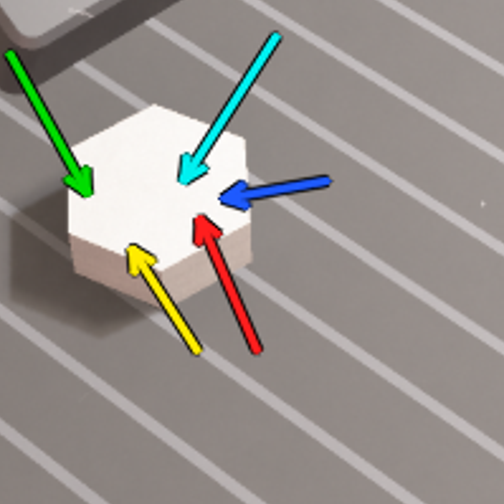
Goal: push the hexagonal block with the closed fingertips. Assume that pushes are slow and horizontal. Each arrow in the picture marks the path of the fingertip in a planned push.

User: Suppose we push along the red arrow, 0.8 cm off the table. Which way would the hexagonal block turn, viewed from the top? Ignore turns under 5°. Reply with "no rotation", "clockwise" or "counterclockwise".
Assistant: counterclockwise
